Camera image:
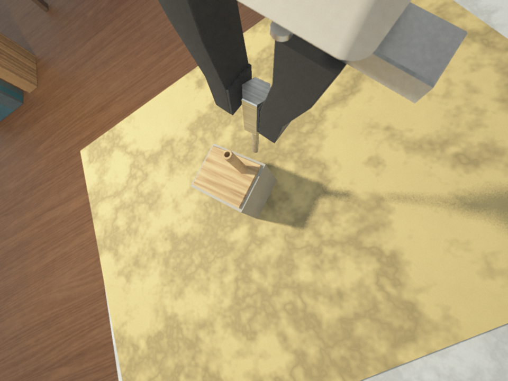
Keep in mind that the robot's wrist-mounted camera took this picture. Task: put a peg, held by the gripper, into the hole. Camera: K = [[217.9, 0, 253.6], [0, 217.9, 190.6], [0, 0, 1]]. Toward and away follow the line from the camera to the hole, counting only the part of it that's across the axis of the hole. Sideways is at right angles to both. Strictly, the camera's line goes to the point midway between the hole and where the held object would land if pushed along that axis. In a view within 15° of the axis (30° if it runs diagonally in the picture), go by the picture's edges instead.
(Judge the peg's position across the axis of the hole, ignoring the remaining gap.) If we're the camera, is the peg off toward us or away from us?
toward us

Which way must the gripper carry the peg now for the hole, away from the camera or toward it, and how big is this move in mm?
Away from the camera, 18.0 mm.
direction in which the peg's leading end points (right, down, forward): [0.00, 0.21, 0.98]
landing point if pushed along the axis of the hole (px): [257, 152]
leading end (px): [255, 150]

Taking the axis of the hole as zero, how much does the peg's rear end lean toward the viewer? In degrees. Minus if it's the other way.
13

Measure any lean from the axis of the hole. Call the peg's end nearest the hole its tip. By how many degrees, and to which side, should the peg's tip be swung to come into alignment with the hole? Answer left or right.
12 degrees, right

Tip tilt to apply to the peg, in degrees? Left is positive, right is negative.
-12°
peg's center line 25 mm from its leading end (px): [255, 134]
